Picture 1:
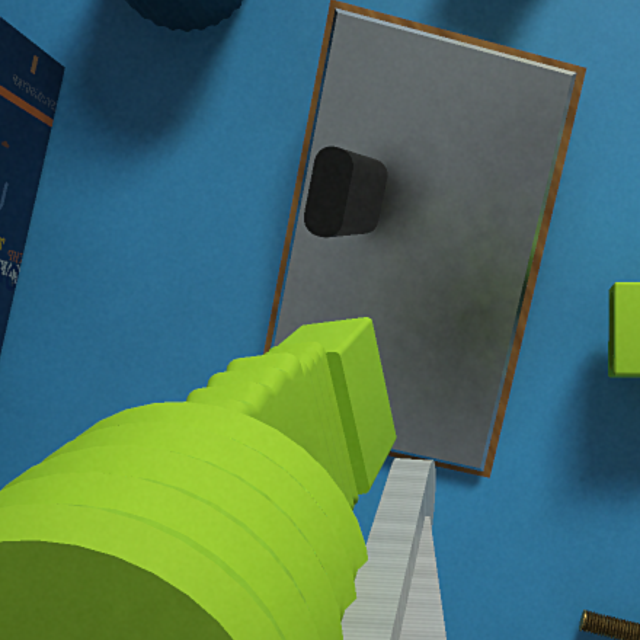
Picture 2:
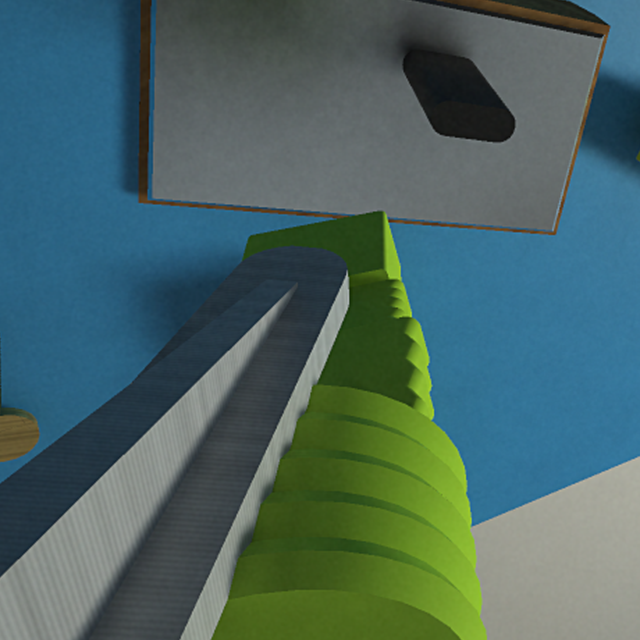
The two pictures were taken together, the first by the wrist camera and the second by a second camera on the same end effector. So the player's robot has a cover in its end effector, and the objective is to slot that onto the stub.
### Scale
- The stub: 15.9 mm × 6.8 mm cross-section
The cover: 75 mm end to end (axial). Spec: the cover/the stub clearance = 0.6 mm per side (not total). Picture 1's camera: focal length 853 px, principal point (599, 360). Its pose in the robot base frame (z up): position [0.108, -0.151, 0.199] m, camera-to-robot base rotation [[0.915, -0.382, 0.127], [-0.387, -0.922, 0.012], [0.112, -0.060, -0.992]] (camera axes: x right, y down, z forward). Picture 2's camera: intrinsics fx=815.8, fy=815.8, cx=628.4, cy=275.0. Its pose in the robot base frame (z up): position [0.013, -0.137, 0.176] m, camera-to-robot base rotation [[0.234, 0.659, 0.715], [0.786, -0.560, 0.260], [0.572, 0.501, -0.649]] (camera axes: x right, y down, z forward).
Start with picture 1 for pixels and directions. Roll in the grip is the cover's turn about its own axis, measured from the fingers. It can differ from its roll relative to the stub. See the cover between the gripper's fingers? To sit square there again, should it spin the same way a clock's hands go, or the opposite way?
It should spin the same way as a clock's hands, by 12°.
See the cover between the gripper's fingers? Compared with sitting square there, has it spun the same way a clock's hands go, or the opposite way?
It has spun the opposite way to a clock's hands, by 12°.
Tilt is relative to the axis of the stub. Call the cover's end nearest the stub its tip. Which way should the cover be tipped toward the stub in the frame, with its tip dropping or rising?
dropping
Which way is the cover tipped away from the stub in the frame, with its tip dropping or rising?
rising
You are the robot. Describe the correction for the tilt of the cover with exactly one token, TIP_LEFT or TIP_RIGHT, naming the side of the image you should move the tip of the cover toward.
TIP_LEFT
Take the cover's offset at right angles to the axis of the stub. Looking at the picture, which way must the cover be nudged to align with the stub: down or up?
Up
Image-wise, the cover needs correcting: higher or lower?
Higher
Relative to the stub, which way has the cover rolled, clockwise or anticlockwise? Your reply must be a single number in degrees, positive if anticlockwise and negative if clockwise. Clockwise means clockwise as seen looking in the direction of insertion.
21
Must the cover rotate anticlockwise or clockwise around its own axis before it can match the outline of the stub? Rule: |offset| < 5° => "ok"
clockwise
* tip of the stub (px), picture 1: (328, 192)
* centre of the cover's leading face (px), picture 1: (349, 384)
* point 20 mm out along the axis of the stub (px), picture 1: (294, 188)
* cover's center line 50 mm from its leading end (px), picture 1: (218, 551)
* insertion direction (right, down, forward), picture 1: [-0.06, -0.17, 0.98]
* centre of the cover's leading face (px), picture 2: (327, 252)
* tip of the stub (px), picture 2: (474, 122)
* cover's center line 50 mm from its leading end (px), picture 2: (302, 484)
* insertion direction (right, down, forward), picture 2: [-0.38, -0.50, 0.78]
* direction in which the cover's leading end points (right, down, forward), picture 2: [-0.26, -0.50, 0.83]
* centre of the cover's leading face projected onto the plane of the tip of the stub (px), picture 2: (314, 181)
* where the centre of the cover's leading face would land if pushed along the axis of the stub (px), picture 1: (382, 356)
